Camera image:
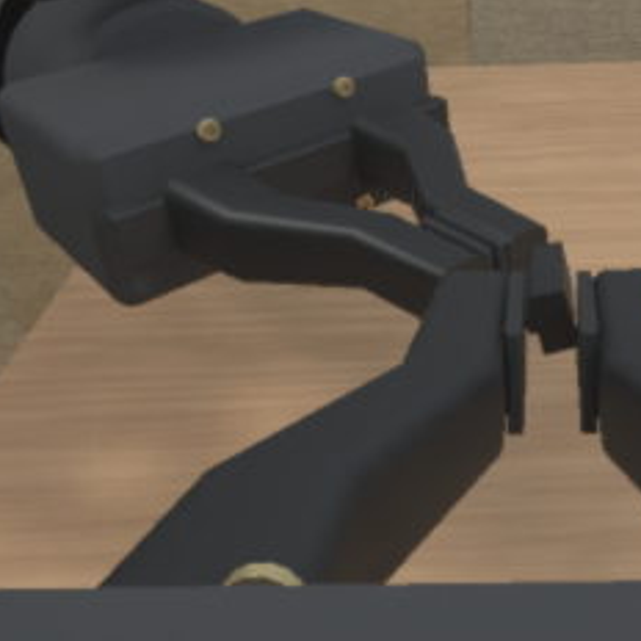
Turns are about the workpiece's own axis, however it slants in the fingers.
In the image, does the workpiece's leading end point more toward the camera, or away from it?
away
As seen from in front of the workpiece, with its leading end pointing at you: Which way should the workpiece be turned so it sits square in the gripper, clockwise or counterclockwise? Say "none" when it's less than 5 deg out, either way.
counterclockwise
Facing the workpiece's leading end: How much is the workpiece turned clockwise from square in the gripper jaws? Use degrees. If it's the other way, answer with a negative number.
14
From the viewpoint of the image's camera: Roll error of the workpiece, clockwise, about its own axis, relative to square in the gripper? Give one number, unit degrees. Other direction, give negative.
-14
